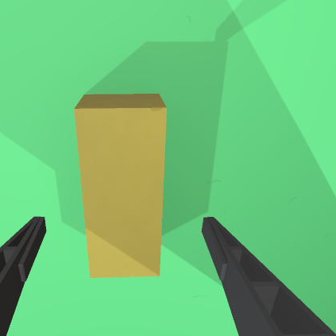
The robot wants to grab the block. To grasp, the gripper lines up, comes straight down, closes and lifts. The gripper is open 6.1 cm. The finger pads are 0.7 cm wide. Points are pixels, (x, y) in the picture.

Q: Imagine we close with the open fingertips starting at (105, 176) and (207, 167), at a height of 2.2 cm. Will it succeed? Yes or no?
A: No
